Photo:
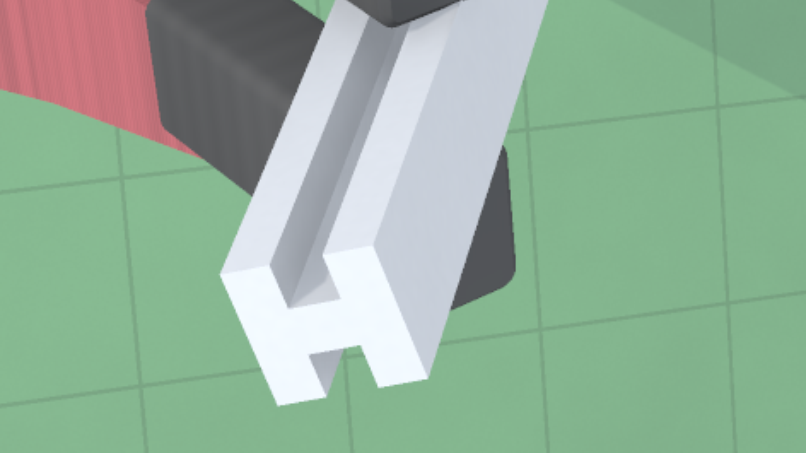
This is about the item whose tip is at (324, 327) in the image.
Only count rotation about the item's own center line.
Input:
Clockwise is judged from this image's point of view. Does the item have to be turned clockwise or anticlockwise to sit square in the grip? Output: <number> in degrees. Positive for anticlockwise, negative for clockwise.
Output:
-15
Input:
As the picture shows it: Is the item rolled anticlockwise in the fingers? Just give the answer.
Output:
yes
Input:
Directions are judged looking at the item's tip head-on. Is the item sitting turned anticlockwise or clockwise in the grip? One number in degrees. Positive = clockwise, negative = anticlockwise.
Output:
-15
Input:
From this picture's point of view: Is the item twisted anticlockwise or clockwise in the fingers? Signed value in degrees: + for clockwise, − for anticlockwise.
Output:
-15
